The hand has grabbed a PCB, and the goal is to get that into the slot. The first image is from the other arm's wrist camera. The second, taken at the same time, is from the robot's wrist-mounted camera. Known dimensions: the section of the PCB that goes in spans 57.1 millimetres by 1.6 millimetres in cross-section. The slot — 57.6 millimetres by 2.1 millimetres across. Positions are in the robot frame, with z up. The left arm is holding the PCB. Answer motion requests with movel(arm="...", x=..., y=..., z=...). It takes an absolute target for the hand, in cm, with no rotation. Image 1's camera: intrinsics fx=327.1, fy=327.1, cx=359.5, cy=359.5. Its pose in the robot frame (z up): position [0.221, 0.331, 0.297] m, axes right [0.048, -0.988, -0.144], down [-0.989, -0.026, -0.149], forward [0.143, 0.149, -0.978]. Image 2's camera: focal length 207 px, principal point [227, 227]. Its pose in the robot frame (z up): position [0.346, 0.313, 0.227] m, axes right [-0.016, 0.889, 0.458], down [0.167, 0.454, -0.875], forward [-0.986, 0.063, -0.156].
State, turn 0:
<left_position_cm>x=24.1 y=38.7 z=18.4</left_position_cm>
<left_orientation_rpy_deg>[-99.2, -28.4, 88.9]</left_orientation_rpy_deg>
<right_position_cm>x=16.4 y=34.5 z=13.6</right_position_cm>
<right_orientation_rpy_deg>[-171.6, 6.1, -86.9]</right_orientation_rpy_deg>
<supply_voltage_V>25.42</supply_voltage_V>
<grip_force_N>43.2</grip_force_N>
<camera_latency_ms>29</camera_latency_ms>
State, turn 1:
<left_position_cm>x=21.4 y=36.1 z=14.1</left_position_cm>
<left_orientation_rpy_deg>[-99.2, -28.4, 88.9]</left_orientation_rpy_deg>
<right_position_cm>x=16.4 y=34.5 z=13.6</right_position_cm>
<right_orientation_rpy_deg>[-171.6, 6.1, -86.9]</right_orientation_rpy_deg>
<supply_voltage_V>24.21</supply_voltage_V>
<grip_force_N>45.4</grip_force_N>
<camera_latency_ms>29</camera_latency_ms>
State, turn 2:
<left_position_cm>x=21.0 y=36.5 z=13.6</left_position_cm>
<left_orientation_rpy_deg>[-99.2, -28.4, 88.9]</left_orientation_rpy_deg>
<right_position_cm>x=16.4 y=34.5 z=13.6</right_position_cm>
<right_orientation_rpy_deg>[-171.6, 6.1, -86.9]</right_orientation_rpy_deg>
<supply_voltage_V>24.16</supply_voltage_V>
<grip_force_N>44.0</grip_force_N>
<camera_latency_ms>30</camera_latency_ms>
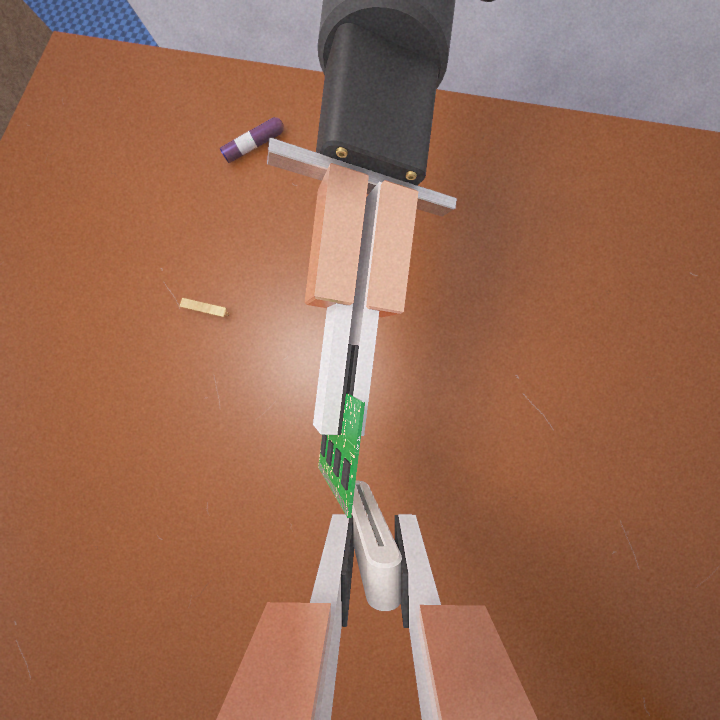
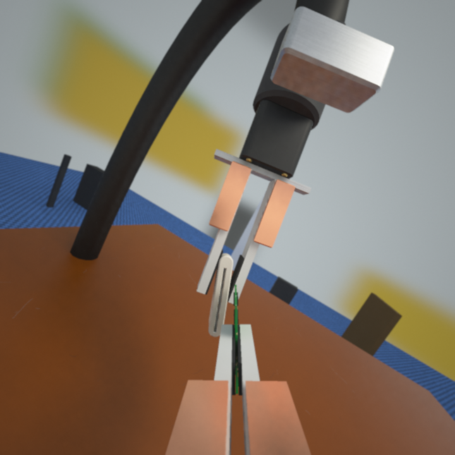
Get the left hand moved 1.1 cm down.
movel(arm="left", x=21.0, y=36.5, z=12.5)
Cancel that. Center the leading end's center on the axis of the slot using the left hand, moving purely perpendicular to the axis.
movel(arm="left", x=20.9, y=34.7, z=14.2)
